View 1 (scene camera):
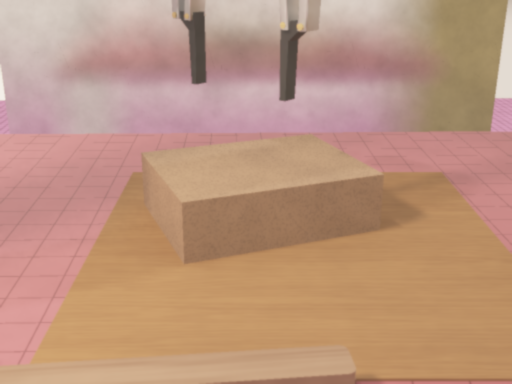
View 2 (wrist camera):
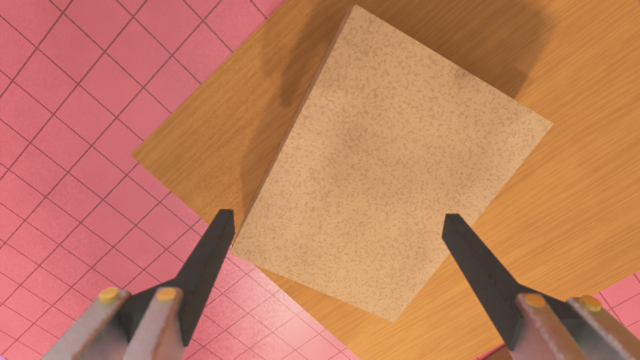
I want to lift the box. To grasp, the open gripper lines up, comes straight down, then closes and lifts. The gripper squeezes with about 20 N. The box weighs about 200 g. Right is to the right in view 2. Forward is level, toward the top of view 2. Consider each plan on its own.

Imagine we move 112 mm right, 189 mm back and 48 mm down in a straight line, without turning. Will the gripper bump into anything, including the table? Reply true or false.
false

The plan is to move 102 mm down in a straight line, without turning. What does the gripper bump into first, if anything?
The box

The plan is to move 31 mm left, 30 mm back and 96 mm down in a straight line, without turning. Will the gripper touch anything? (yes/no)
yes
